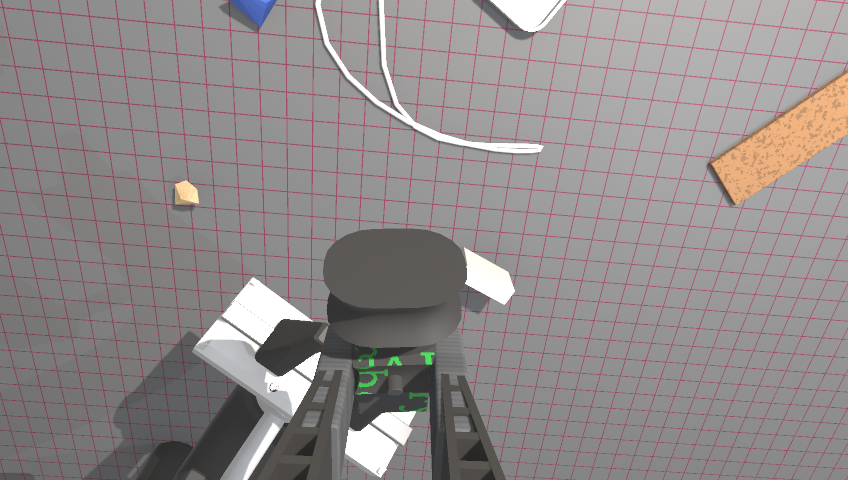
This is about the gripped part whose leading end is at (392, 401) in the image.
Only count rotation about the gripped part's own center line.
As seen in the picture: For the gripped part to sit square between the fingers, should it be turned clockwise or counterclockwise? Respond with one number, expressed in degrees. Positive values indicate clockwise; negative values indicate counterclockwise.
5
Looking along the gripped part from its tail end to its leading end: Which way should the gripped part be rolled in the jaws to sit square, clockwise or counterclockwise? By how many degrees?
Clockwise, 5°
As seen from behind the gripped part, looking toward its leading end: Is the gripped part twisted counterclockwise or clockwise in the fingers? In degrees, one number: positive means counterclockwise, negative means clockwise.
5
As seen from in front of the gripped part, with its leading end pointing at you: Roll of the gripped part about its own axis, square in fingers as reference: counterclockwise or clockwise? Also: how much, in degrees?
Clockwise, 5°
